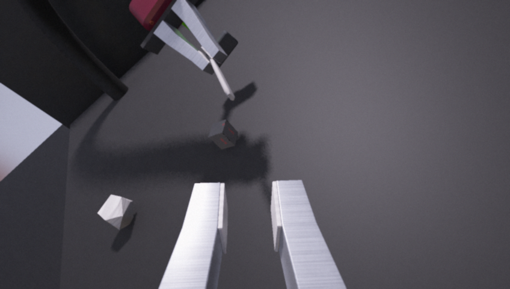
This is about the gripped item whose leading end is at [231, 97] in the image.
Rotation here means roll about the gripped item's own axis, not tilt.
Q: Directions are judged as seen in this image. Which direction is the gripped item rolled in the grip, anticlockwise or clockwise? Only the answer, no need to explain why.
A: clockwise
